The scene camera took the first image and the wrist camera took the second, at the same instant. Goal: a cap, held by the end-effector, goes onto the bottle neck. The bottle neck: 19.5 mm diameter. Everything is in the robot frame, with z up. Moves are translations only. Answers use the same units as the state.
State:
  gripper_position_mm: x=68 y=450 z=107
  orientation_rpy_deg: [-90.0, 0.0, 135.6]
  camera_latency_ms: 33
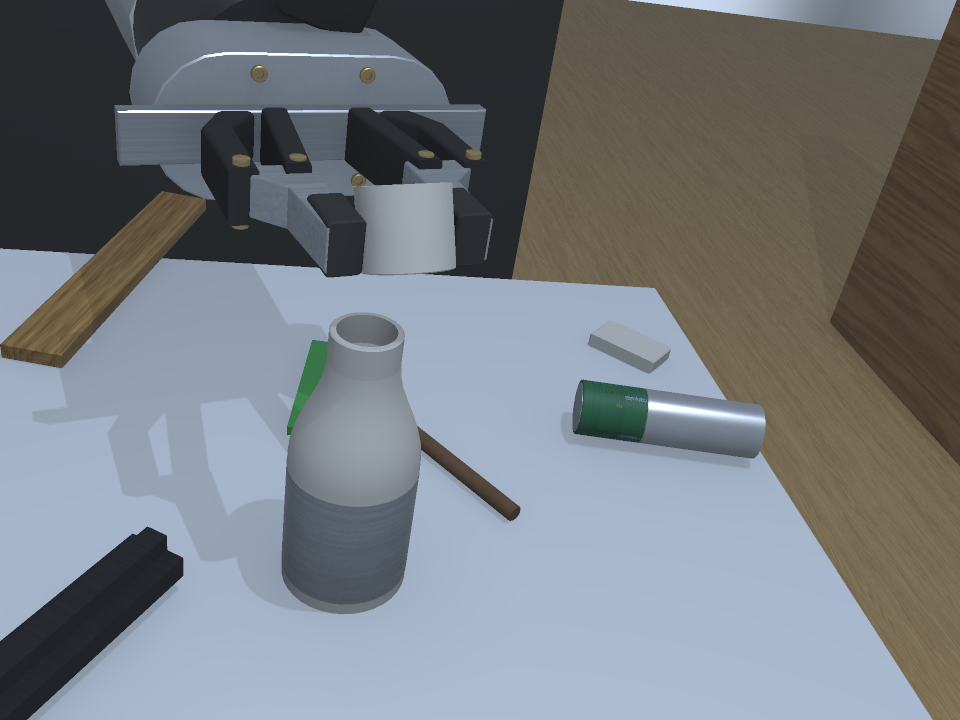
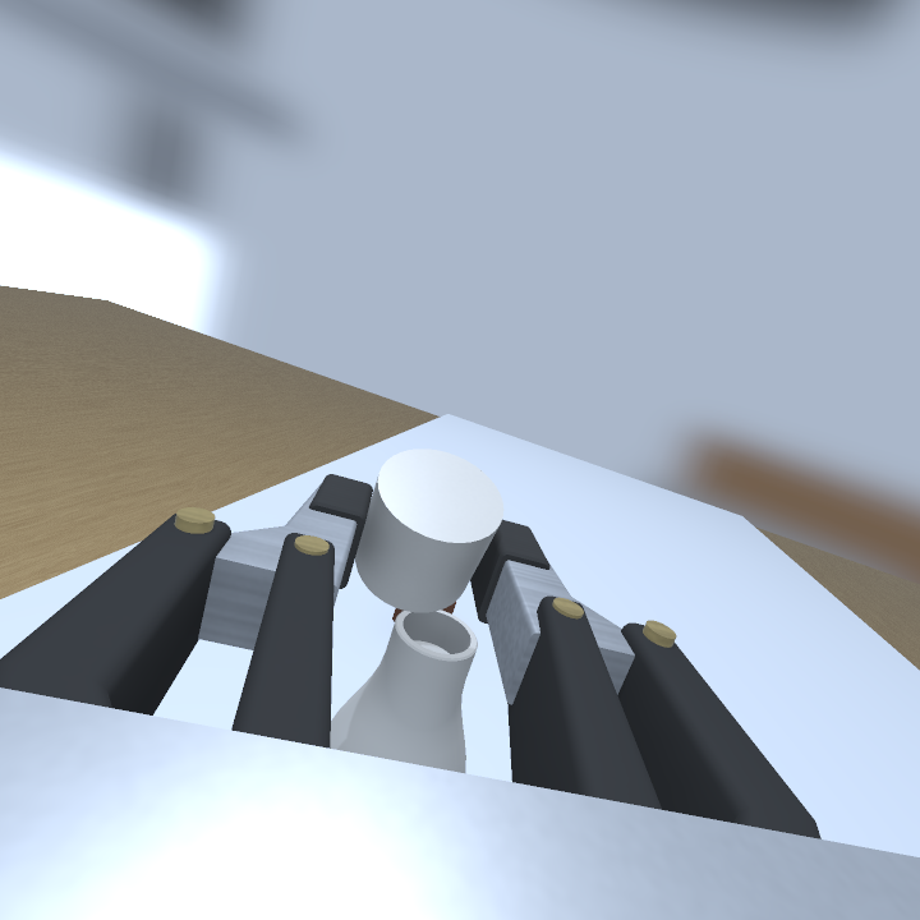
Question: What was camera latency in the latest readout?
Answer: 33 ms
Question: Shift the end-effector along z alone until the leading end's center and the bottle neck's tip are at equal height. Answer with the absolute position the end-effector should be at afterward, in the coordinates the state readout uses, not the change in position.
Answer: x=68 y=450 z=91
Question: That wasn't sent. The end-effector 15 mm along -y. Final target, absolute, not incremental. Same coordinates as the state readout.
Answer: x=68 y=435 z=107
